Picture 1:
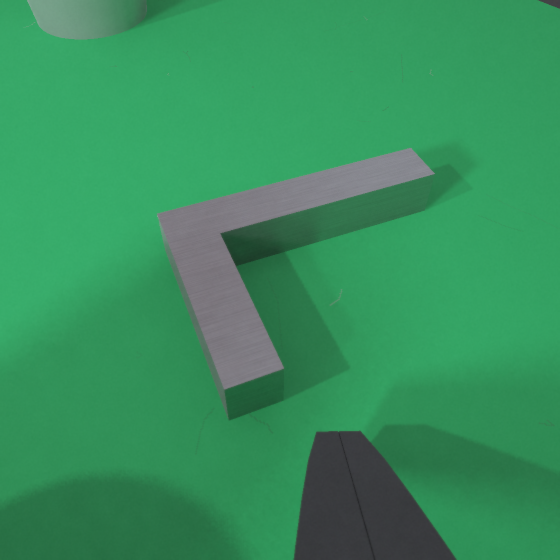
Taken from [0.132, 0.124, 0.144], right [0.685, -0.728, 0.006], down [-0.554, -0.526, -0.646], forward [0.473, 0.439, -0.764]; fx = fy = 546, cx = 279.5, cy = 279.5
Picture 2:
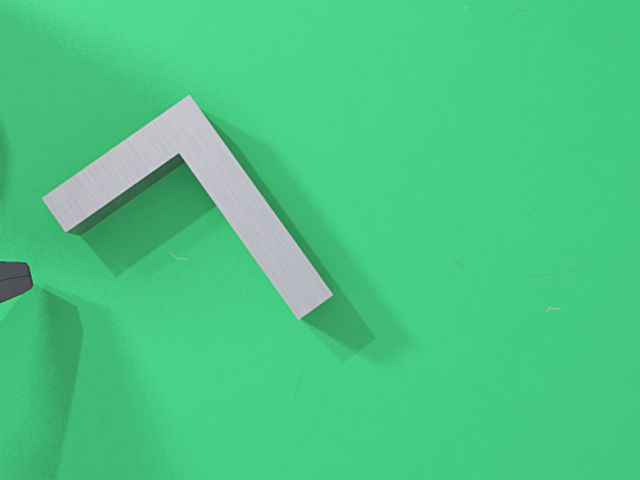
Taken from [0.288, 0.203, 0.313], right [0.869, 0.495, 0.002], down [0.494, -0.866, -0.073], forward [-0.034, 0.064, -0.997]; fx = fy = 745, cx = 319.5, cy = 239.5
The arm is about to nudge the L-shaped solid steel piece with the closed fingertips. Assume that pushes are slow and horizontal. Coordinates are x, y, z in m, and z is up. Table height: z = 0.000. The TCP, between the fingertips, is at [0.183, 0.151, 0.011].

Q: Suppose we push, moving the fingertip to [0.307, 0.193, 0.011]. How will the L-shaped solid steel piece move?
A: It slides along with almost no turn.
